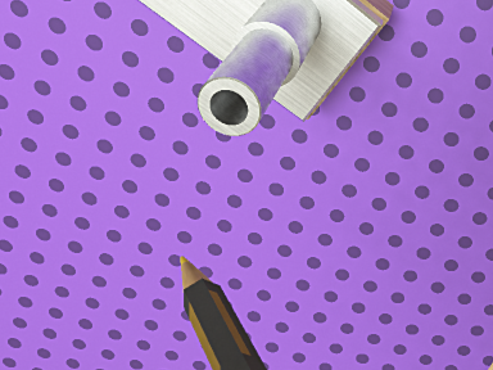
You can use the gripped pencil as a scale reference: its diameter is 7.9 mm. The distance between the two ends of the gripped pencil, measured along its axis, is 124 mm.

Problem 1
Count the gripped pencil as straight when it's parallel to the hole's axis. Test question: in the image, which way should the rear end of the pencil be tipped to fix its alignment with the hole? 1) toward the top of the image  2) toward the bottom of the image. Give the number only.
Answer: 2
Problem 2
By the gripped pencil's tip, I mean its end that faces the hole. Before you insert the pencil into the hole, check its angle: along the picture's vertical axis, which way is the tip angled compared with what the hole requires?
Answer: Down
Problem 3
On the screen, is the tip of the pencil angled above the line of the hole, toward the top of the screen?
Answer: No
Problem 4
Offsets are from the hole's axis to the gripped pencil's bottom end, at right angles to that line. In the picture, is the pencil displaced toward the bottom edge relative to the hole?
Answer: Yes
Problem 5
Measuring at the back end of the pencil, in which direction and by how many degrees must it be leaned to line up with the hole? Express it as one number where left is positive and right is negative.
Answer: +30°
